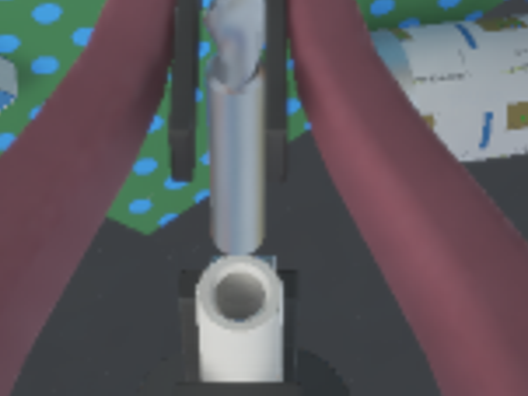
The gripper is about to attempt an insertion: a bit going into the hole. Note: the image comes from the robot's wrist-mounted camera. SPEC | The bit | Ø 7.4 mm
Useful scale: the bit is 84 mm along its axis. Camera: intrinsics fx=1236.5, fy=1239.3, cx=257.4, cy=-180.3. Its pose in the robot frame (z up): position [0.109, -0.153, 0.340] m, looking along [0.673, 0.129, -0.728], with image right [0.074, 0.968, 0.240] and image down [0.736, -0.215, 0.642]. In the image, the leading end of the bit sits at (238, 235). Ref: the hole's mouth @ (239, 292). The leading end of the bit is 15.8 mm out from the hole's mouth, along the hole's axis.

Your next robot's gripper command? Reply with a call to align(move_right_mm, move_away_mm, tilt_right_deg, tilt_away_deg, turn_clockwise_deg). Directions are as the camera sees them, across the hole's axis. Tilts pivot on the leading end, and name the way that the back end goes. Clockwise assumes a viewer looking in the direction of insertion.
align(0.1, 0.0, 0, 0, 0)
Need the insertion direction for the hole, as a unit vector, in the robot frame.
[1.00, -0.08, 0.01]
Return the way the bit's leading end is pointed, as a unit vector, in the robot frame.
[1.00, -0.08, 0.01]
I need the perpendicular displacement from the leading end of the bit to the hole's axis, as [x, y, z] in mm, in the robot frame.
[0.0, 0.1, 0.0]
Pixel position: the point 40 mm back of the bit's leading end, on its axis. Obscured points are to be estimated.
(234, 54)
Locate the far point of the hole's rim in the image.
(239, 268)
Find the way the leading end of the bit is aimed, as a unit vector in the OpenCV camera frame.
[0.00, 0.76, 0.65]
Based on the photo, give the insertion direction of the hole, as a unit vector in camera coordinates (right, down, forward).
[0.00, 0.76, 0.65]
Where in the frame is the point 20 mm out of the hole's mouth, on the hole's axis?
(238, 218)
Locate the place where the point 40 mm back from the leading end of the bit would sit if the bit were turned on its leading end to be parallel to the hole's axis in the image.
(234, 54)
